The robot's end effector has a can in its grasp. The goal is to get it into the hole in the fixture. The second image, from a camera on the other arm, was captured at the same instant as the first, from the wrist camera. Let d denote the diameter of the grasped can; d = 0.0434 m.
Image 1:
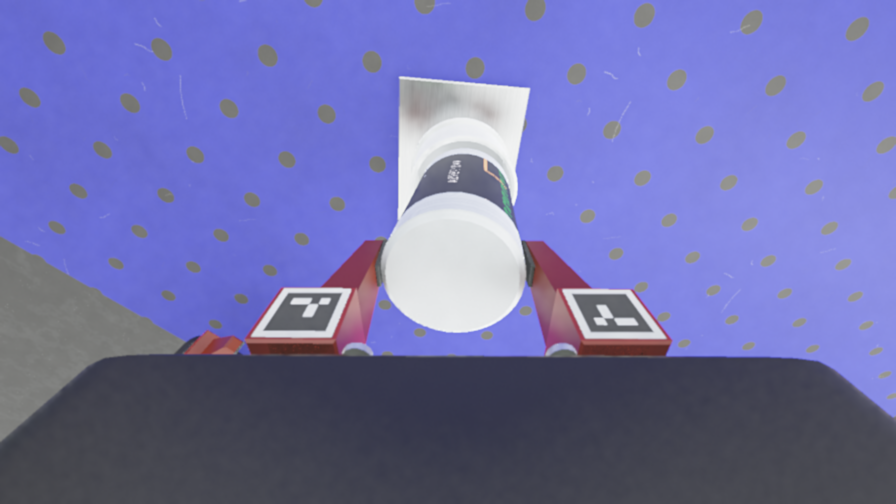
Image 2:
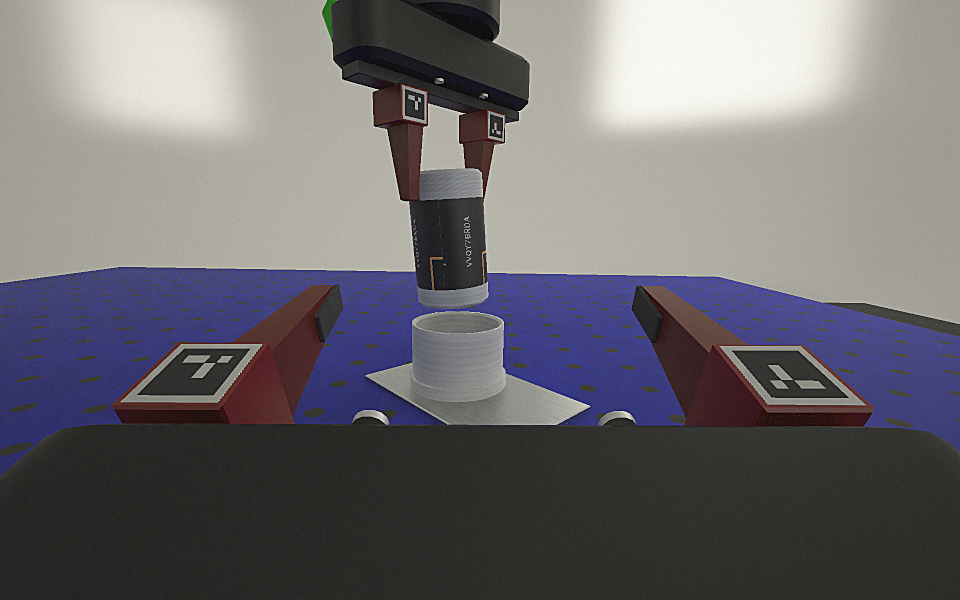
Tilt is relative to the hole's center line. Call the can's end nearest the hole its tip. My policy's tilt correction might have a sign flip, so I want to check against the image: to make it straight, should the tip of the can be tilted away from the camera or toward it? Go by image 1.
The tip should be tilted toward the camera.
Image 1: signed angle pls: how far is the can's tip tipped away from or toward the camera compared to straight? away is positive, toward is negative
+2°
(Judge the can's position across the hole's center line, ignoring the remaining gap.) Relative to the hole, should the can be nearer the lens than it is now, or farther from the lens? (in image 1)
Farther
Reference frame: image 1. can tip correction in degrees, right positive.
-5
